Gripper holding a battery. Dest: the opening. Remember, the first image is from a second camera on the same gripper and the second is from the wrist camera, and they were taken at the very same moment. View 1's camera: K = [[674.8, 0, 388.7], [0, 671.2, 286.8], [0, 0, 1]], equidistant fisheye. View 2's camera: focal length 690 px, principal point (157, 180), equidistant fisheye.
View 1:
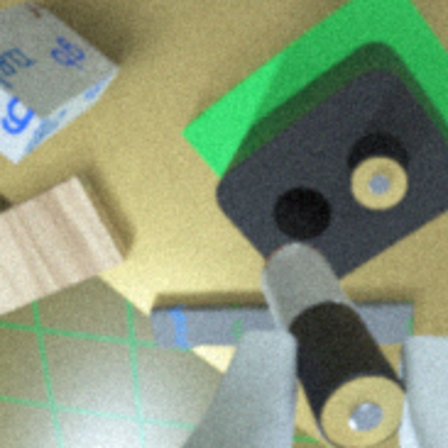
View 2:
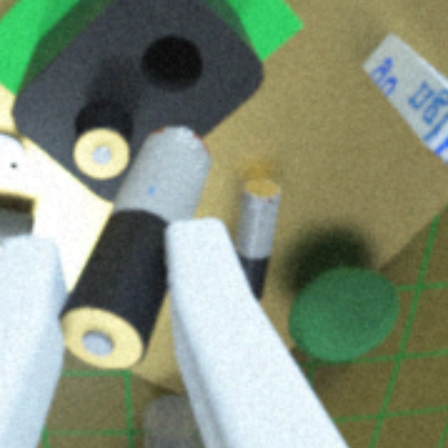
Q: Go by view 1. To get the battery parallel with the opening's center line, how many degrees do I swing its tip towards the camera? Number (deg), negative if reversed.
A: 7
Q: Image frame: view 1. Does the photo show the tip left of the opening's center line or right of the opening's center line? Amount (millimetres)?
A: right, 0.8 mm
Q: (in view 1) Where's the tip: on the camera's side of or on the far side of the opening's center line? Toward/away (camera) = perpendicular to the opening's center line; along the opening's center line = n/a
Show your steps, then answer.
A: View 1: tip at (293, 274), opening at (302, 214)
View 2: tip at (176, 156), opening at (172, 64)
Let g be the gap along the axis, d the offset away from view 1's camera, and s the offset to the right in view 1
s ≈ 0.8 mm
In view 1 it looks 12.8 mm out along the axis: 0.41 g + 0.91 d - 0.01 s = 12.8
In view 2 it looks 18.4 mm out along the axis: 0.35 g - 0.91 d - 0.22 s = 18.4
Solving: g = 41.3 mm, d = -4.5 mm
Final answer: camera's side
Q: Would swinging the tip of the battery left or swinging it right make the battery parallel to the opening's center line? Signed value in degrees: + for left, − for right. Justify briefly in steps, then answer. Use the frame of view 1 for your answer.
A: Tip at (293, 274)
50 mm back along its center line: (364, 413)
If it were straight, that would be at (265, 439)
The difference has a component of 92.9 px right
At about 6.83 px/mm, that's 92.9 / 6.83 = 13.6 mm
Its rear end leans asin(13.6 / 50) = 16° that way, so its tip points left
Final answer: -16
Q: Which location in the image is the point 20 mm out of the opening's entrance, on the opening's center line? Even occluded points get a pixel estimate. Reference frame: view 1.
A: (295, 247)
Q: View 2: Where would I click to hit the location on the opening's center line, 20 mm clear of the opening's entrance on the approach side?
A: (177, 95)
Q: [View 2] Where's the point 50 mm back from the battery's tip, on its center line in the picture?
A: (99, 340)
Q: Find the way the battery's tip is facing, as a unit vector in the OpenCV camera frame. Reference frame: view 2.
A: [0.25, -0.57, 0.78]
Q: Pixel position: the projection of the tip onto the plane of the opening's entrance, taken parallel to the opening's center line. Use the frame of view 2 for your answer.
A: (167, 80)
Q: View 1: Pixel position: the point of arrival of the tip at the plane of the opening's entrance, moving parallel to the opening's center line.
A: (308, 199)
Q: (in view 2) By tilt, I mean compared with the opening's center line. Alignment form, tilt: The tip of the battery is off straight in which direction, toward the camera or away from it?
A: The tip is off straight by 4° toward the camera.
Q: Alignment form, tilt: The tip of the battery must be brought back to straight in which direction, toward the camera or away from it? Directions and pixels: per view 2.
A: The tip must be brought back 4° away from the camera.
